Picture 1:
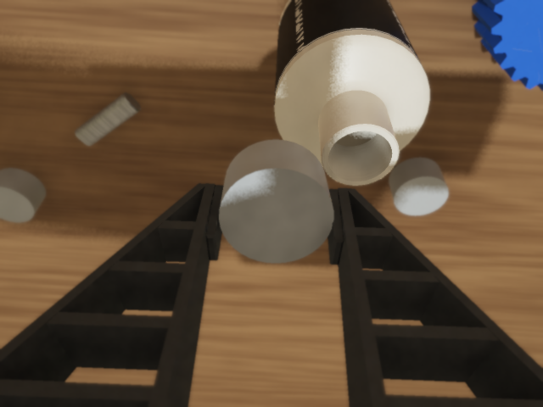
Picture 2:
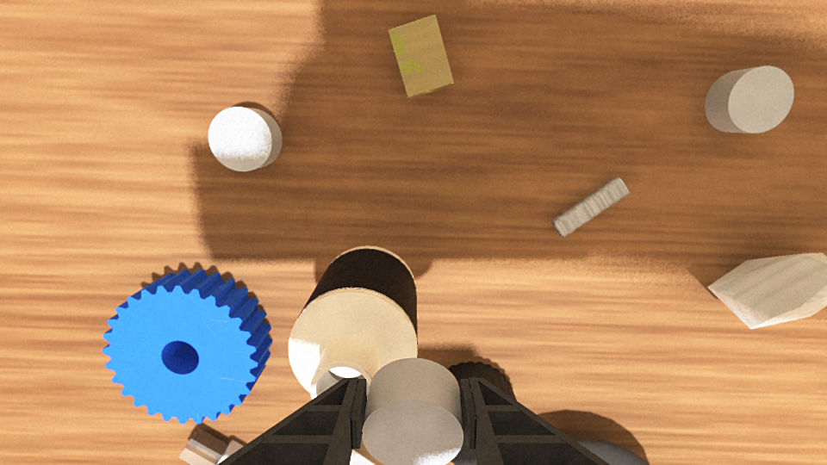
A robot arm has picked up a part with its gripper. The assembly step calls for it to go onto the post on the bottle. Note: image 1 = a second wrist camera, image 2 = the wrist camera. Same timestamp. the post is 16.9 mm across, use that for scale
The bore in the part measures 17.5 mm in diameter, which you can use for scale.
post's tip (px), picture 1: (359, 157)
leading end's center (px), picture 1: (275, 185)
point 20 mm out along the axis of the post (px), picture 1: (372, 223)
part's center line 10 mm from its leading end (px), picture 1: (276, 211)
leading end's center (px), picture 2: (414, 392)
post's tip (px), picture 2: (342, 391)
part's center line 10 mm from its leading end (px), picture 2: (412, 426)
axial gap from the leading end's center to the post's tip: 6.1 mm
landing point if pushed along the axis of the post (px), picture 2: (414, 378)
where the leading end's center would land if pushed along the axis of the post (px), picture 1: (276, 168)

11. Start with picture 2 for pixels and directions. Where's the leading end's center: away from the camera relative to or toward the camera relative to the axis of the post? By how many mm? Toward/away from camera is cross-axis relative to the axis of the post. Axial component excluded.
6.2 mm toward

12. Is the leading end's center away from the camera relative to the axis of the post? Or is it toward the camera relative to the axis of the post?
toward

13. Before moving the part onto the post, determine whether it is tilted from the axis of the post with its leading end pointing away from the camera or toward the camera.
toward

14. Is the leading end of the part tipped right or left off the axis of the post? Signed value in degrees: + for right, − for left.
0
